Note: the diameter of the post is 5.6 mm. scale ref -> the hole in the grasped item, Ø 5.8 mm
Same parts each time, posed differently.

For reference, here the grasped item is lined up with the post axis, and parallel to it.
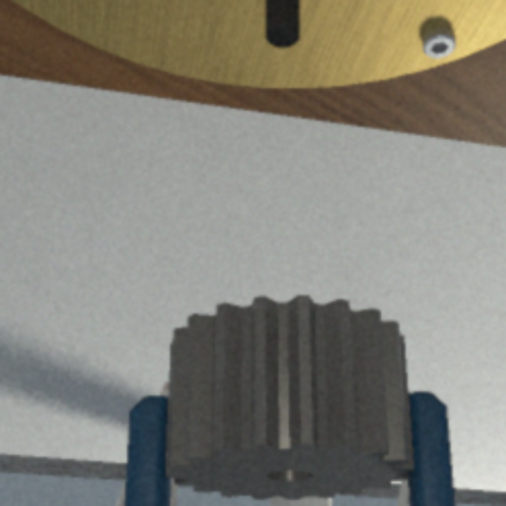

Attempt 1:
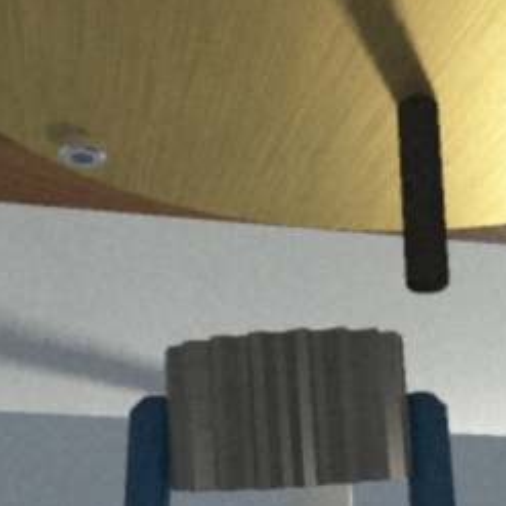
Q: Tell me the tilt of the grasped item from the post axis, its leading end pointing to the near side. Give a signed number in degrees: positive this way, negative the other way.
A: 8
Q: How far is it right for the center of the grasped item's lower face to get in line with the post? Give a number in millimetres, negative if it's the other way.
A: 18.9
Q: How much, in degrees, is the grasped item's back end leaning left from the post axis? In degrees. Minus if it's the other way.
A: -2
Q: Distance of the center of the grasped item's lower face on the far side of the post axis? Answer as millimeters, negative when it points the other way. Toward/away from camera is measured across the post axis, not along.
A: 5.1
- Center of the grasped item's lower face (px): (283, 344)
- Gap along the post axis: 5.3 mm

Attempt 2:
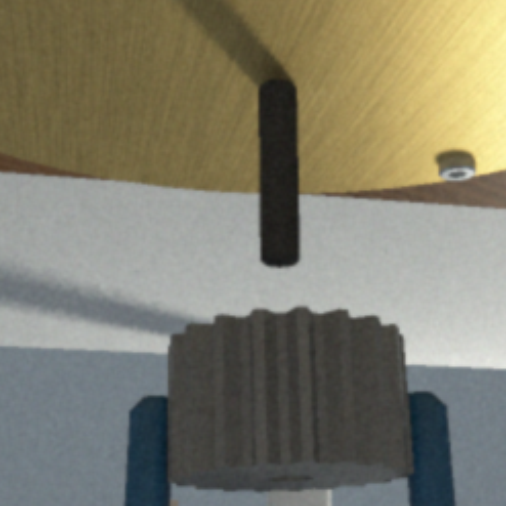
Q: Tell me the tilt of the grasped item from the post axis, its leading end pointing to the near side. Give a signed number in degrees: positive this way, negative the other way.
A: -6
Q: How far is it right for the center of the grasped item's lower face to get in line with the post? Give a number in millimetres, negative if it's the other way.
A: -0.6
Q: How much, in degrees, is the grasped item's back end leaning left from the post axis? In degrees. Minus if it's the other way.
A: -1
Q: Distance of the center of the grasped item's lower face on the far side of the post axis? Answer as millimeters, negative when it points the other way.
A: -1.1
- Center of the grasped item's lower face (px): (286, 343)
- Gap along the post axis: 11.4 mm

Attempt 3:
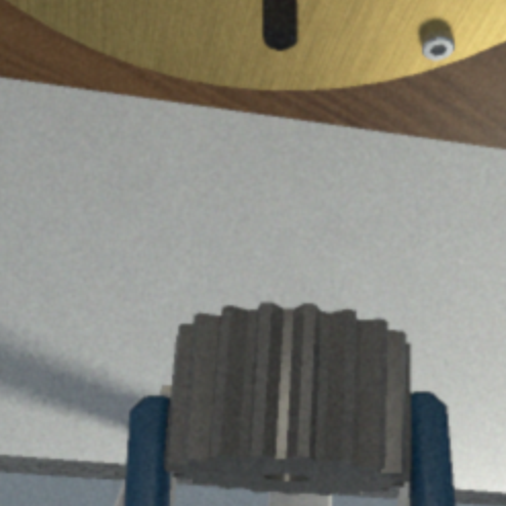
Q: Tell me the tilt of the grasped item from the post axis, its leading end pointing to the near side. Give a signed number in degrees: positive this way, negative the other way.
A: 4
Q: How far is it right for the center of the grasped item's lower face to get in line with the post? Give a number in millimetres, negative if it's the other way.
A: -1.1
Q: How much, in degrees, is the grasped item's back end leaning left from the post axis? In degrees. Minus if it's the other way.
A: 4
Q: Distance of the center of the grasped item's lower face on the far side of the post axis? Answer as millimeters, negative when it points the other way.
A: -0.1
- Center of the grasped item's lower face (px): (293, 343)
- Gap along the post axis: 51.0 mm

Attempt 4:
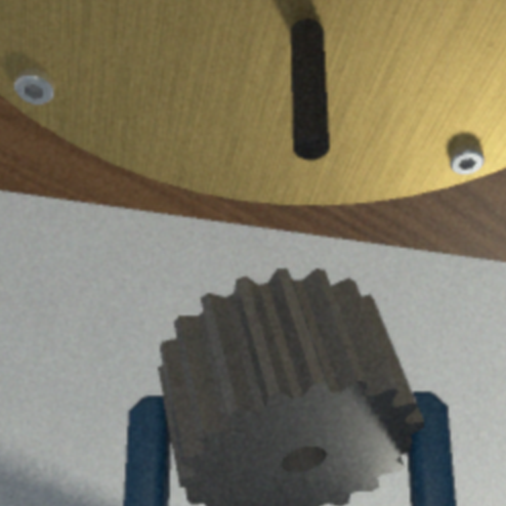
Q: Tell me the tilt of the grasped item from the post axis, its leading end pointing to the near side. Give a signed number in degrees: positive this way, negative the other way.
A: -9
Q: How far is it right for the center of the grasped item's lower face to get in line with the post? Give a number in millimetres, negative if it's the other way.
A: 6.3
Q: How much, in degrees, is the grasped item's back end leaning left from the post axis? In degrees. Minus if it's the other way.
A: -13
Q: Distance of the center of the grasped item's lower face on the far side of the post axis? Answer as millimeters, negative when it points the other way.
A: 6.0
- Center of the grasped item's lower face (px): (271, 349)
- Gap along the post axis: 30.6 mm

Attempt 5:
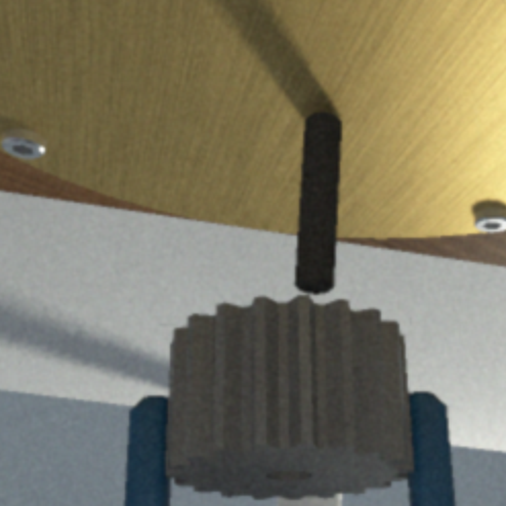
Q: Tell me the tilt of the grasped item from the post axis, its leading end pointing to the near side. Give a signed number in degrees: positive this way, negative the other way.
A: -7
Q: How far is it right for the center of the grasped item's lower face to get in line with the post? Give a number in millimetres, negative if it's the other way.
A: 3.2
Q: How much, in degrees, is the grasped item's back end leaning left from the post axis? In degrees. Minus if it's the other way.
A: -4
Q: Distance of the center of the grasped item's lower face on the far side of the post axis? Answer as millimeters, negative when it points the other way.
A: -1.1
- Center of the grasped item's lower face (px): (287, 344)
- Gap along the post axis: 8.3 mm

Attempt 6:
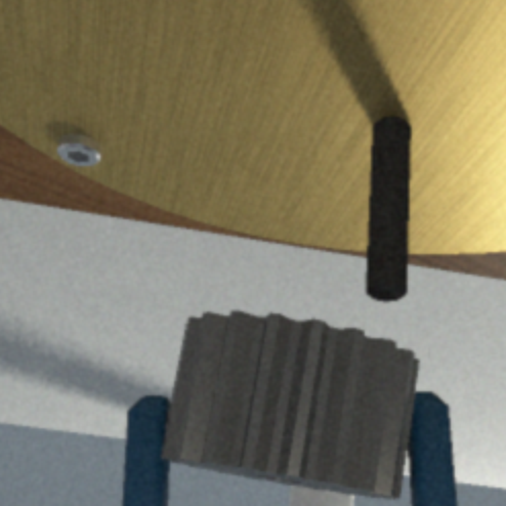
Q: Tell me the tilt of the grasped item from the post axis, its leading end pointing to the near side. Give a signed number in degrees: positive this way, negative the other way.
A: 5
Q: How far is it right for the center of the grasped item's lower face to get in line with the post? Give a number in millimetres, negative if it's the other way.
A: 10.9
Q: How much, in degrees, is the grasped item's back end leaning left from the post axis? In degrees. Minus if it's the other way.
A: 6
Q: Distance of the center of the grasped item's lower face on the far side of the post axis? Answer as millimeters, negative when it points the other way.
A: 1.1
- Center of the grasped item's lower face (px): (302, 344)
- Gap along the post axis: 7.0 mm

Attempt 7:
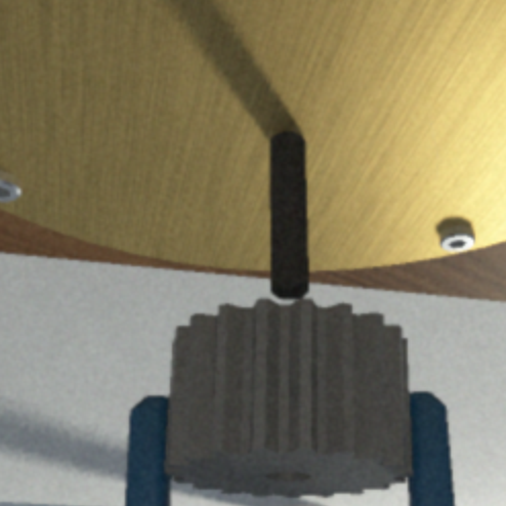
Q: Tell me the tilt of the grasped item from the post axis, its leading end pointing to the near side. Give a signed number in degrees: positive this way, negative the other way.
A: 1
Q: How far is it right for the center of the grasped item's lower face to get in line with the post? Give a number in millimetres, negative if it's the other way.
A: 0.2
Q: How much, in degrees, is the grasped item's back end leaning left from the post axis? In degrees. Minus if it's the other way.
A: 1
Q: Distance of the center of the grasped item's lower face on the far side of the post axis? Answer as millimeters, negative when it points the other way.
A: -3.3
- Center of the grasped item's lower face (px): (289, 343)
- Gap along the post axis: 9.0 mm
